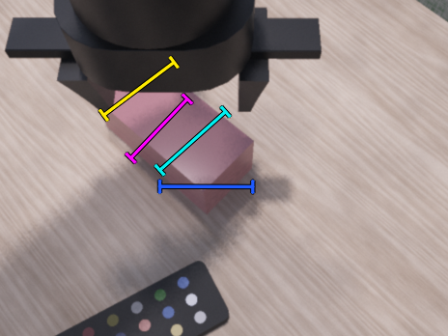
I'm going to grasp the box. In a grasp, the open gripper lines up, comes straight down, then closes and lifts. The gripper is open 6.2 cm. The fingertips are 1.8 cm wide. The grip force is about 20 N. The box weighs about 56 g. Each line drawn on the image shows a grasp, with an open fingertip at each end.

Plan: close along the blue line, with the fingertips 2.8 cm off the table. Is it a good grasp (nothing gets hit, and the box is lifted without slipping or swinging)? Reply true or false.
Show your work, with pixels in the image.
Open fingertips: (159, 186) and (252, 186)
Way in: clear.
The fingers overlap it by 1.6 cm from their tips.
They meet a corner or a slope.
That's too steep for friction to hold.
Answer: false
